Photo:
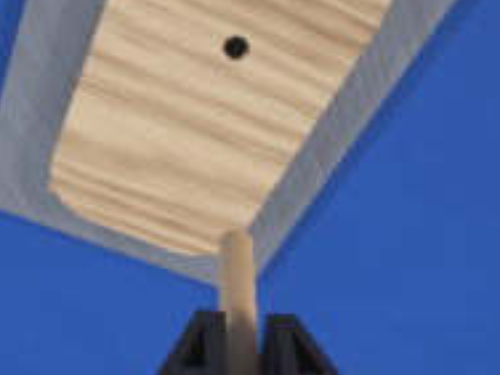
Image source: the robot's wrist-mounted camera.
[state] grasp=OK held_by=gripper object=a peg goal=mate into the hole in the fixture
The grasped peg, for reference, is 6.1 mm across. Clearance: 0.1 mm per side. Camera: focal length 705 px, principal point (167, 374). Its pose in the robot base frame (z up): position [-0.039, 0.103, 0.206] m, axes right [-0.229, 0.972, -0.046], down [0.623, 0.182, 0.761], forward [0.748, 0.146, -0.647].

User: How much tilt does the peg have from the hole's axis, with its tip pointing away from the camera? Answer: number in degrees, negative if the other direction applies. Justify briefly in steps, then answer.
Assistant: Tip at (235, 242)
30 mm back along its center line: (240, 365)
If it were straight, that would be at (238, 364)
The difference has a component of 1.5 px further from the camera
At about 4.17 px/mm, that's 1.5 / 4.17 = 0.4 mm
Its rear end leans asin(0.4 / 30) = 1° that way, so its tip points nearer to the camera
Answer: -1
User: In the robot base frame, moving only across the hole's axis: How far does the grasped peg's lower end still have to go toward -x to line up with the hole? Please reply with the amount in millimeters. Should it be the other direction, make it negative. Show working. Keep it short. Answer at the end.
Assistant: Move to the right ≈ 1.4 mm, along [-0.33, 0.95, 0.00]
Move further from the camera ≈ -0.2 mm, along [0.95, 0.33, 0.00]
x: 1.4 × -0.33 + -0.2 × 0.95 = -0.7 mm
Answer: 0.7
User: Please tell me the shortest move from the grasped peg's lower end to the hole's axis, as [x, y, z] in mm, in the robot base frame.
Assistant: [-0.7, 1.2, 0.0]
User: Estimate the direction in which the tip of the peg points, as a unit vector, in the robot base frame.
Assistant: [-0.01, -0.01, -1.00]
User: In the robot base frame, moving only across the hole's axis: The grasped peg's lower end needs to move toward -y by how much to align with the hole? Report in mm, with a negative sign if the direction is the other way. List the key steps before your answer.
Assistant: Move to the right ≈ 1.4 mm, along [-0.33, 0.95, 0.00]
Move further from the camera ≈ -0.2 mm, along [0.95, 0.33, 0.00]
y: 1.4 × 0.95 + -0.2 × 0.33 = 1.3 mm
Answer: -1.3
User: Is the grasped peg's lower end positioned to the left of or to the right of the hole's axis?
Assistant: Left
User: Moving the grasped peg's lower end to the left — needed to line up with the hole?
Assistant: No
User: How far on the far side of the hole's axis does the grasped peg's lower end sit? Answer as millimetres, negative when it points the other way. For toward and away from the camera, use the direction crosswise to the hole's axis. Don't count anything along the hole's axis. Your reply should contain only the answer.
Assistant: 0.2
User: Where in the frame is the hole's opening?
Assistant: (235, 49)
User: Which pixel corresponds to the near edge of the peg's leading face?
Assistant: (234, 229)
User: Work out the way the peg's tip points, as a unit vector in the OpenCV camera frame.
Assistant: [0.04, -0.77, 0.64]
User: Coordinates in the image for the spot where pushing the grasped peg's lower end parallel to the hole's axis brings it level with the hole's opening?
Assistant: (230, 51)
